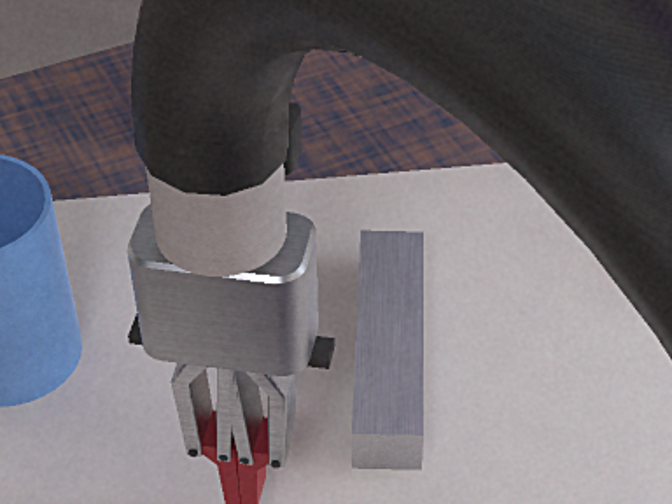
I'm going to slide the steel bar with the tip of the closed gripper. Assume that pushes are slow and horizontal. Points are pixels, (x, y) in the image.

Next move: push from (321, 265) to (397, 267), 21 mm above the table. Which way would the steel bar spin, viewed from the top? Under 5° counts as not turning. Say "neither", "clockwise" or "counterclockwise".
clockwise
